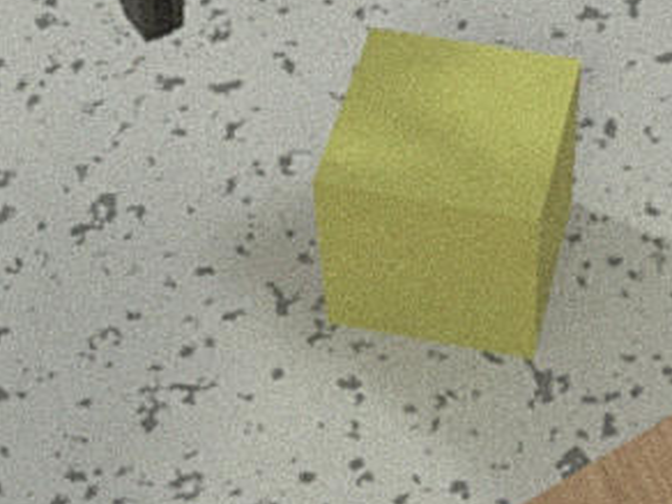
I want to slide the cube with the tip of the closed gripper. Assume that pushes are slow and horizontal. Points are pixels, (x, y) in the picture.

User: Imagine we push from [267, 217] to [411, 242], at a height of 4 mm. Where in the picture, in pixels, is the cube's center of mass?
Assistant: [452, 193]

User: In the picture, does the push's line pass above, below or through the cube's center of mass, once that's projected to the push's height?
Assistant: Through it

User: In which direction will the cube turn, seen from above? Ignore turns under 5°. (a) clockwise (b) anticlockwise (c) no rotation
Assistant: c
